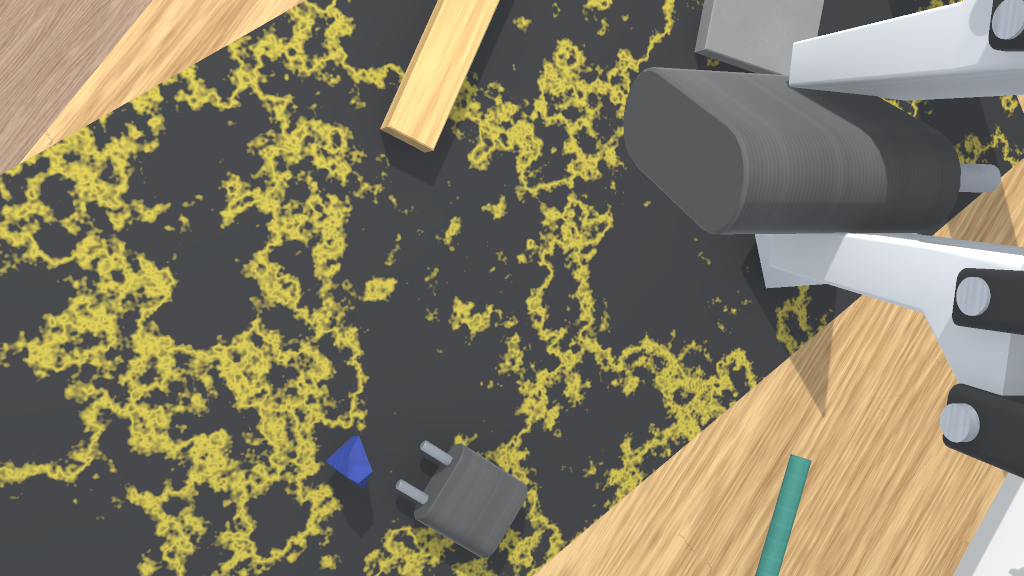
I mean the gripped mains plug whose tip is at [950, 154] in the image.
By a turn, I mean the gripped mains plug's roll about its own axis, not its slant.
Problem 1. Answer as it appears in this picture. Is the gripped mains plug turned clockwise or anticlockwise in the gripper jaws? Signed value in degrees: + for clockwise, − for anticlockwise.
22
